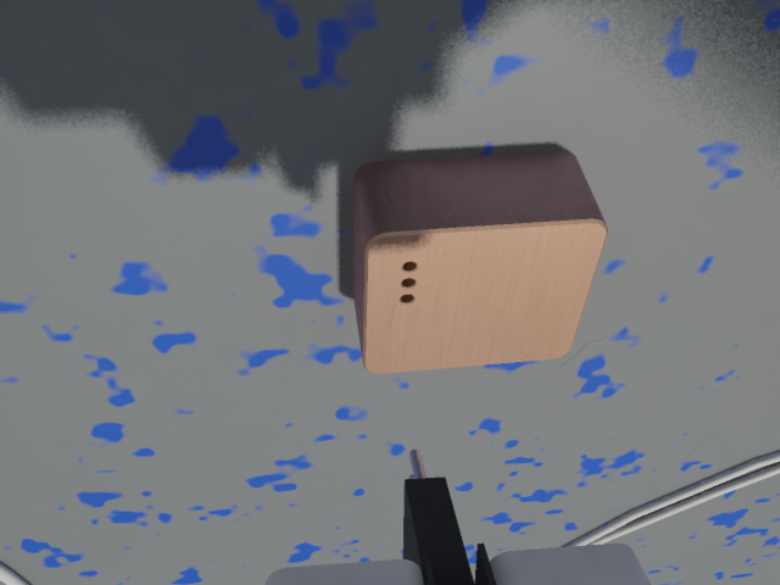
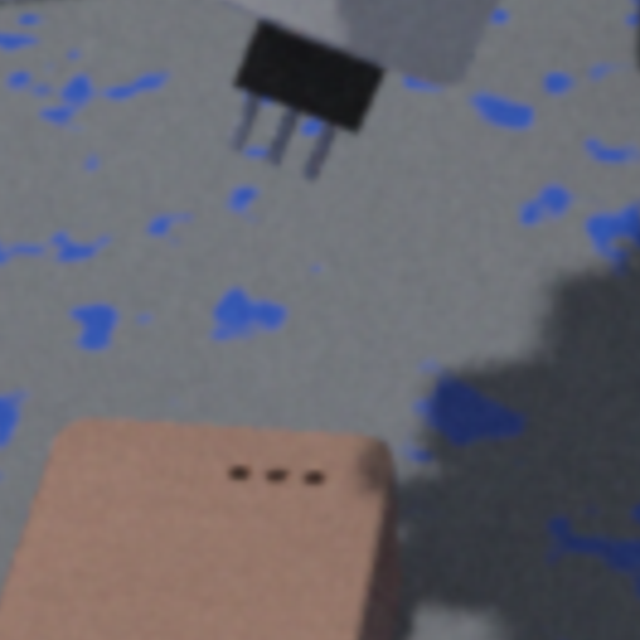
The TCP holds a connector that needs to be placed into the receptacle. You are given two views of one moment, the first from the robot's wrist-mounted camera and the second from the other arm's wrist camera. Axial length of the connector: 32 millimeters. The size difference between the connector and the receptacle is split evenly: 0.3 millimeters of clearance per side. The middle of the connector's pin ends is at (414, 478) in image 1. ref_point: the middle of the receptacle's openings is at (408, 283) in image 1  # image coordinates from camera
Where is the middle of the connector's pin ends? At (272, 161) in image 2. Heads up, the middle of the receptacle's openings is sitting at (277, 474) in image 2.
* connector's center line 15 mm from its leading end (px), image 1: (434, 568)
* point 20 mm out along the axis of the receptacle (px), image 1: (430, 394)
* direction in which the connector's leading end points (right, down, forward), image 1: [-0.11, -0.41, 0.90]
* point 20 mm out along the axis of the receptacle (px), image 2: (260, 304)
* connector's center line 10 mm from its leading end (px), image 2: (309, 73)
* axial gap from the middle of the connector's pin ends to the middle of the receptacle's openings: 32.7 mm
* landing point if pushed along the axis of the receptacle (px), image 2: (298, 444)
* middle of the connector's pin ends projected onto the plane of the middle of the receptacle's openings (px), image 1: (380, 279)
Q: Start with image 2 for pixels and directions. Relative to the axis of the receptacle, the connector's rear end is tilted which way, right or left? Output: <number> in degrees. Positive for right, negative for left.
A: +23
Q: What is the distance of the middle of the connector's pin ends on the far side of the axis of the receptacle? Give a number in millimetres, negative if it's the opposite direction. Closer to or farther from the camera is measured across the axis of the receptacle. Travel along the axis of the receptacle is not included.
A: +3.8
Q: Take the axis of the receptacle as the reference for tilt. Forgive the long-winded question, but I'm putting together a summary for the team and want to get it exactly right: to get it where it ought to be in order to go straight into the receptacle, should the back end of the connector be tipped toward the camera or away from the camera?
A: Away
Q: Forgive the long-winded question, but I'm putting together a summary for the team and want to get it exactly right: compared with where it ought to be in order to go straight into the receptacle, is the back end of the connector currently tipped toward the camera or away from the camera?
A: Toward
